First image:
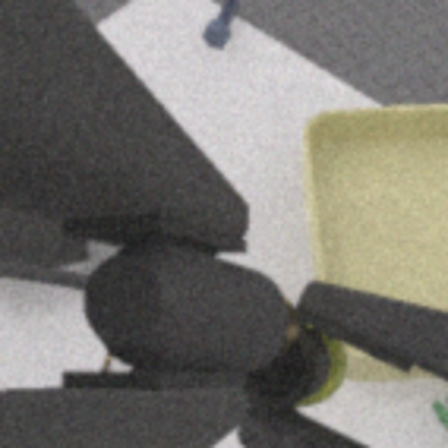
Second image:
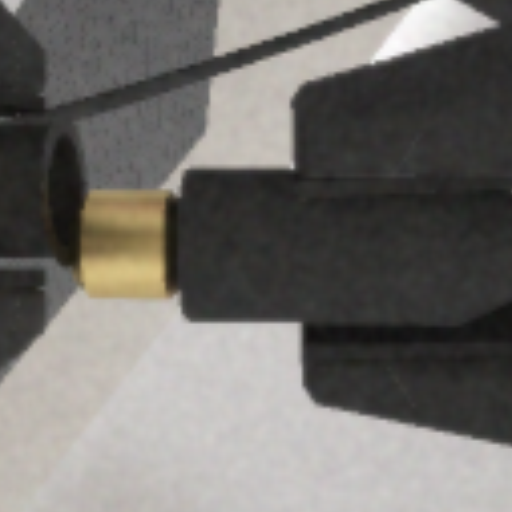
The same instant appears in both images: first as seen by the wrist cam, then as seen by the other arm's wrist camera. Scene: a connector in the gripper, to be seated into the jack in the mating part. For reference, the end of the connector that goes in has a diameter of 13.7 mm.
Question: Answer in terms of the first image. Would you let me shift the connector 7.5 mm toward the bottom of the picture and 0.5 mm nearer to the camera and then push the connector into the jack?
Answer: No. Swing the connector's back end 3° nearer to the camera, pivoting on its tip. Then make that move, and push it straight in.
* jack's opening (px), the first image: (270, 363)
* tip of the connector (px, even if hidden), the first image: (269, 325)
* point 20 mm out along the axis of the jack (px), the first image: (233, 364)
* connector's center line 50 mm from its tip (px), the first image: (132, 301)
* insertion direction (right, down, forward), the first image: [0.30, 0.00, 0.95]
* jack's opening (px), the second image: (65, 190)
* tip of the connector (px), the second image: (77, 244)
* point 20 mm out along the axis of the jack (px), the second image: (227, 188)
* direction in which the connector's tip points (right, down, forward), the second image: [-0.98, 0.00, 0.20]
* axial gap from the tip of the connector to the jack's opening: 0.4 mm
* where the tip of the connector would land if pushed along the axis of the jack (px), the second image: (73, 244)
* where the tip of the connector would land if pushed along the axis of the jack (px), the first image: (270, 325)
